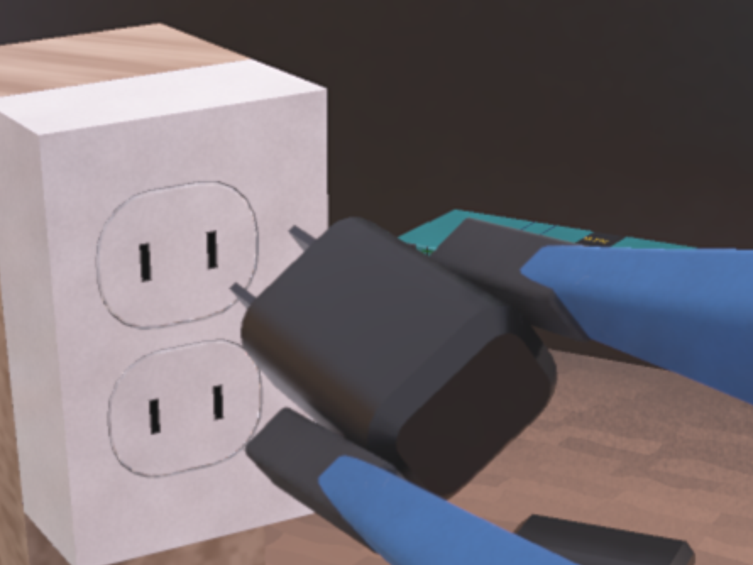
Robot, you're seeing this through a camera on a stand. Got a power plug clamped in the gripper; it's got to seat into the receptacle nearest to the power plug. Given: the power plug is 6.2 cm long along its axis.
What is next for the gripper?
Roll the power plug 36° clockwise, as seen from its tail end. Move the power plug 2 mm to the left and 6 mm toward the bottom of the picture. Then slide it straight in.

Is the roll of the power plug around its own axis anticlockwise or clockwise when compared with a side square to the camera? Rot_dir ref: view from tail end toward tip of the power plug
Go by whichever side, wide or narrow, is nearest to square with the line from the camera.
Clockwise
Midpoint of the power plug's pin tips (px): [271, 269]
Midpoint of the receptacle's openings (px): [178, 256]
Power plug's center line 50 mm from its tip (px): [428, 382]
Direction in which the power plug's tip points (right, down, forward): [-0.37, -0.46, 0.80]
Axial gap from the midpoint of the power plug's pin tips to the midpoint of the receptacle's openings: 32 mm
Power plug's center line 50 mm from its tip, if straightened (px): [439, 369]
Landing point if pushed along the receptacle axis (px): [188, 219]
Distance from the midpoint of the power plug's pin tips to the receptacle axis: 7 mm
